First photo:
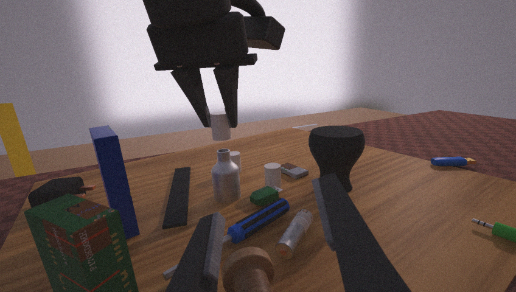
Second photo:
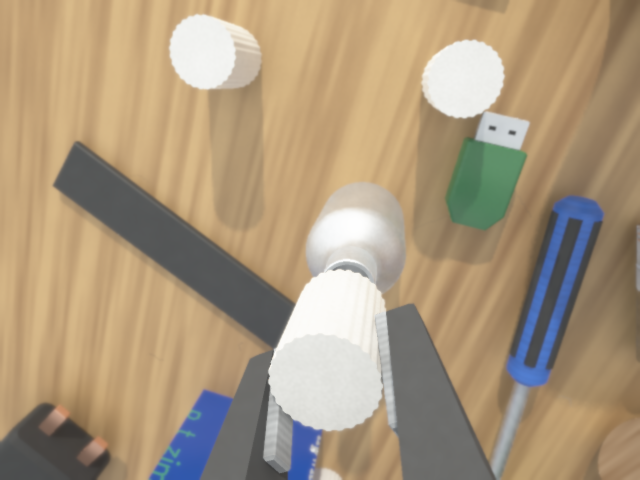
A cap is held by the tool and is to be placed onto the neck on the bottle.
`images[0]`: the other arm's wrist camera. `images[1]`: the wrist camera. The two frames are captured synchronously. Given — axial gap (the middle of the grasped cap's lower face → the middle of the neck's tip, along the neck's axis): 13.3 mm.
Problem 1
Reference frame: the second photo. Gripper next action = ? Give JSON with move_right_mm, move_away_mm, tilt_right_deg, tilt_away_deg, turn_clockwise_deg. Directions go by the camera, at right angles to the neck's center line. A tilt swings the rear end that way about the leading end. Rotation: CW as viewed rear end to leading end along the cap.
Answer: {"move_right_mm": 0.2, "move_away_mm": 0.2, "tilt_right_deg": 0, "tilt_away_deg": 0, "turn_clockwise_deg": 0}
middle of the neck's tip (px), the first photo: (223, 150)
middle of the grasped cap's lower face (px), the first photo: (222, 138)
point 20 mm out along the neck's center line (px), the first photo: (221, 132)
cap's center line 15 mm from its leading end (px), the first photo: (220, 124)
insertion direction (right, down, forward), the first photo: [0.05, 0.95, 0.29]
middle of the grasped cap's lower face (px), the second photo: (341, 309)
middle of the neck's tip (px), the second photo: (348, 285)
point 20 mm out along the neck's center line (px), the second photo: (339, 325)
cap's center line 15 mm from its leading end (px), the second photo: (333, 346)
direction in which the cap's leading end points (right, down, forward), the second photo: [0.15, -0.32, 0.93]
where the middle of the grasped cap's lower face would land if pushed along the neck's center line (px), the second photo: (347, 284)
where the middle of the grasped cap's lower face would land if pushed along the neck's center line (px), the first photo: (223, 150)
